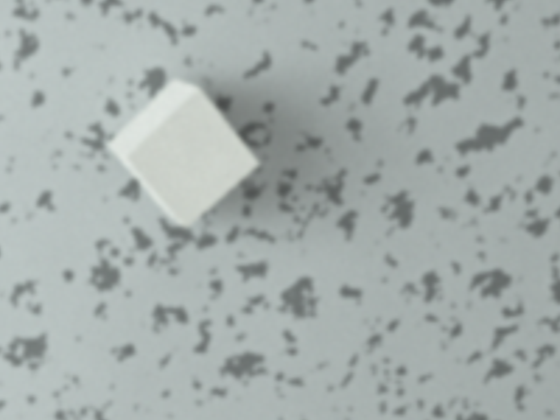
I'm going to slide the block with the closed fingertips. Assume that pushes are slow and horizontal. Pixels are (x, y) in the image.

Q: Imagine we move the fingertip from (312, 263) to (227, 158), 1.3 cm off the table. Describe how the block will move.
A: It slides, and turns counterclockwise by about 25° (seen from above).
